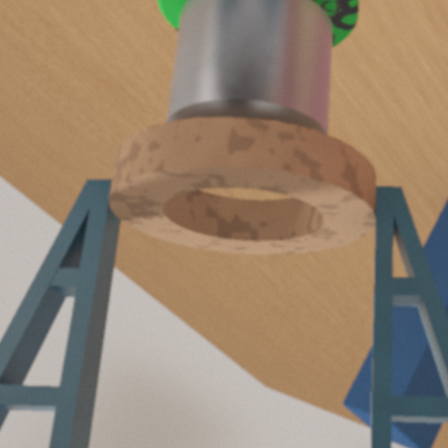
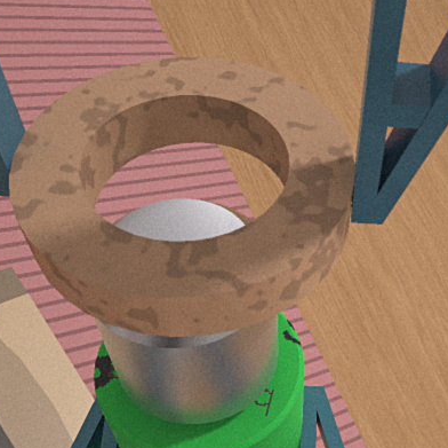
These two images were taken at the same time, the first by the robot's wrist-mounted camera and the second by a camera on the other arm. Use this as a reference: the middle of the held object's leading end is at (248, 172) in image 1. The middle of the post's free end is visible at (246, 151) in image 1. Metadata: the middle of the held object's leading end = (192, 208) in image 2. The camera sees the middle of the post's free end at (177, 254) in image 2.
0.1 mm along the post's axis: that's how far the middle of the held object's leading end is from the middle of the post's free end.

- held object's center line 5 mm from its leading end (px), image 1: (245, 210)
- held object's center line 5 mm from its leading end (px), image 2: (186, 169)
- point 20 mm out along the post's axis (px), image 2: (137, 61)
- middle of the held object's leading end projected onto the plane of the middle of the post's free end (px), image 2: (193, 209)
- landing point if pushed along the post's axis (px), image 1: (248, 171)
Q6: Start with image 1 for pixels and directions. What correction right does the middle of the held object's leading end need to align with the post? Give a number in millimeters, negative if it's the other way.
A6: -0.4
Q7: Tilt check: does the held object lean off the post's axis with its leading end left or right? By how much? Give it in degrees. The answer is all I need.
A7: 0 deg
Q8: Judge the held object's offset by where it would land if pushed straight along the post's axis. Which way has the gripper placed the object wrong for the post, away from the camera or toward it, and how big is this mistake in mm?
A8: Away from the camera, 6.0 mm.
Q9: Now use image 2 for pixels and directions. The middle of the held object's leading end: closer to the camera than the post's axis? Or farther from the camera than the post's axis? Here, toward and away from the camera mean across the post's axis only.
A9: farther
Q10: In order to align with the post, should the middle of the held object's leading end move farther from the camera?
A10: no
